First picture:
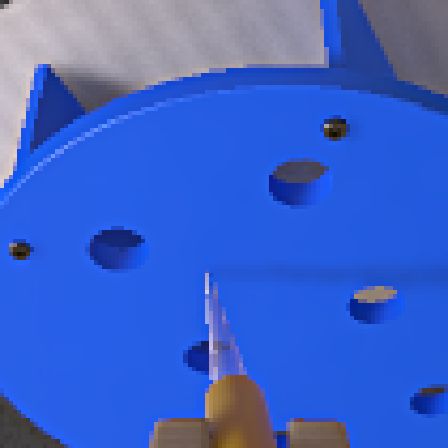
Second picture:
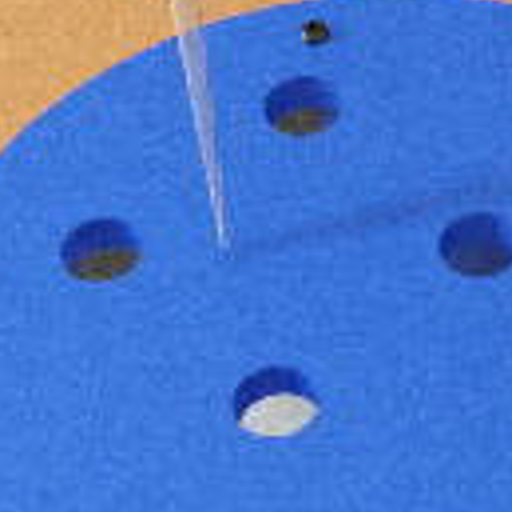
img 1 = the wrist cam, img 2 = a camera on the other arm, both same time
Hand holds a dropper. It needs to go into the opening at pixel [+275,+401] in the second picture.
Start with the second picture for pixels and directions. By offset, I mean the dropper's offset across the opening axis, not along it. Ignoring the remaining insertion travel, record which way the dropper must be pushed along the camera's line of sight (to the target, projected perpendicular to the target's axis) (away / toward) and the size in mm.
Toward, 25.8 mm
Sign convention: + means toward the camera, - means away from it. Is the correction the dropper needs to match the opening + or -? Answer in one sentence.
The correction is +.
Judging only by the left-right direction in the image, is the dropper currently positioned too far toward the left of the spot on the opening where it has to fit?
Yes
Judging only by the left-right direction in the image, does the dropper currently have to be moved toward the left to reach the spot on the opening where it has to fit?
No
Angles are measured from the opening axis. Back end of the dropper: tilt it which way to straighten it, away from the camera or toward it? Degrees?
Toward the camera, 29.4°
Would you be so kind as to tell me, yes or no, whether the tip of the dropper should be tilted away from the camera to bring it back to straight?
Yes
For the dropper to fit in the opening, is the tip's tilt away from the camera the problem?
No
